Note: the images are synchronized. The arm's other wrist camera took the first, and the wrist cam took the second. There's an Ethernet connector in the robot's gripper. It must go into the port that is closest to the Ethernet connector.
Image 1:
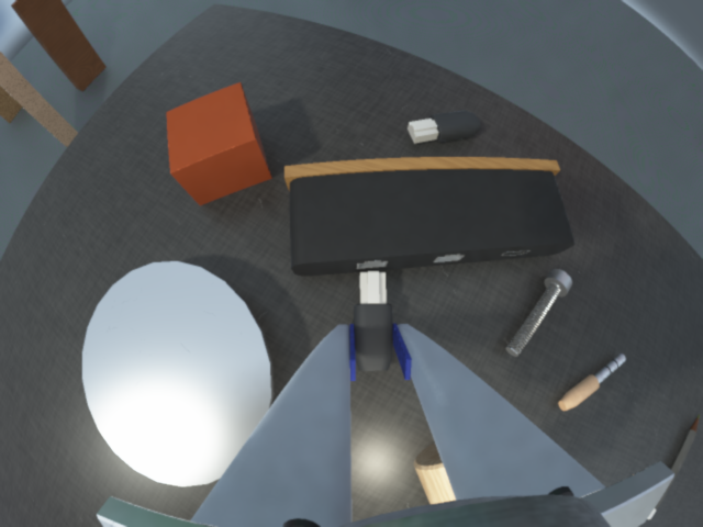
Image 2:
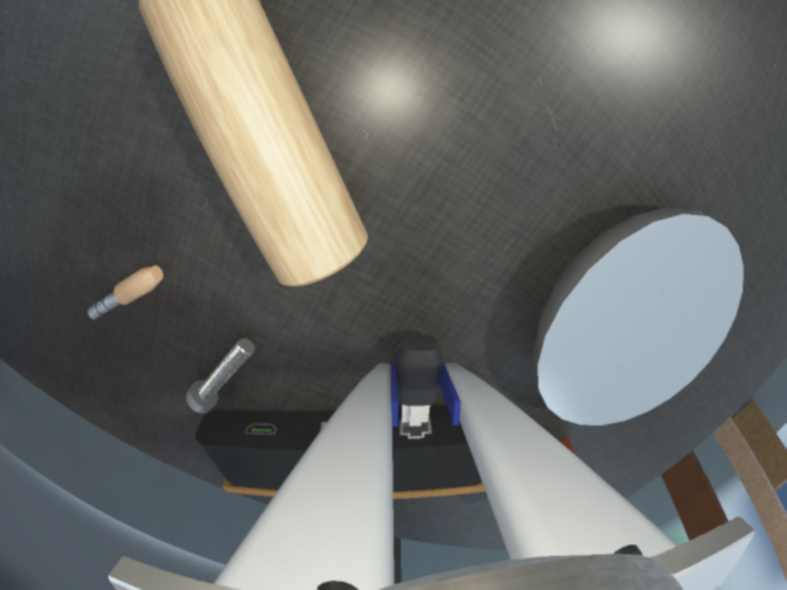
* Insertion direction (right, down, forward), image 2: [0.08, 0.84, 0.53]
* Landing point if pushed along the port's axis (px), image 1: x=371, y=266
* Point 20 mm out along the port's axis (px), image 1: x=376, y=307
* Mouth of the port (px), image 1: x=371, y=265
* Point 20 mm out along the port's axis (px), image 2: x=413, y=398
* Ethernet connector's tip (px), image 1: x=372, y=273
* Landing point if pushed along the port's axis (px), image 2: x=414, y=421
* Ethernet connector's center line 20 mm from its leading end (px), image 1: x=373, y=316
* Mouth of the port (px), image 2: x=415, y=426
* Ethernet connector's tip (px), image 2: x=414, y=416
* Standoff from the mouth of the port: 3 mm
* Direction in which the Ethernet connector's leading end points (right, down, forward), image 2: [0.00, 0.84, 0.54]
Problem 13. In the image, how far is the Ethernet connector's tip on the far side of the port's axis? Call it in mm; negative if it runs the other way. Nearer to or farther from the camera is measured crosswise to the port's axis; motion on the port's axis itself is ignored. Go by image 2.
3
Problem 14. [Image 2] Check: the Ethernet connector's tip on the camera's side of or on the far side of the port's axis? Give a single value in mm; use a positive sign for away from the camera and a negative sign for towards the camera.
3
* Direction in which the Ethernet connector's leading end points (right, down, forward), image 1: [0.00, -0.96, 0.27]
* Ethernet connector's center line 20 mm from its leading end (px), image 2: x=416, y=387
